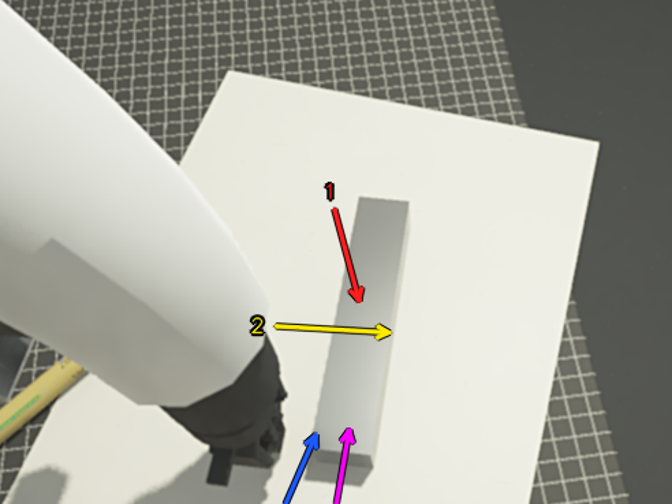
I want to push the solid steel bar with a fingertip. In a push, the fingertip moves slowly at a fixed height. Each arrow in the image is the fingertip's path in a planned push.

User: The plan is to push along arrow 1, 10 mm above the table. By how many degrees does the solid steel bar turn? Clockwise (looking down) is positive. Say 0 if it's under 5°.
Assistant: 13
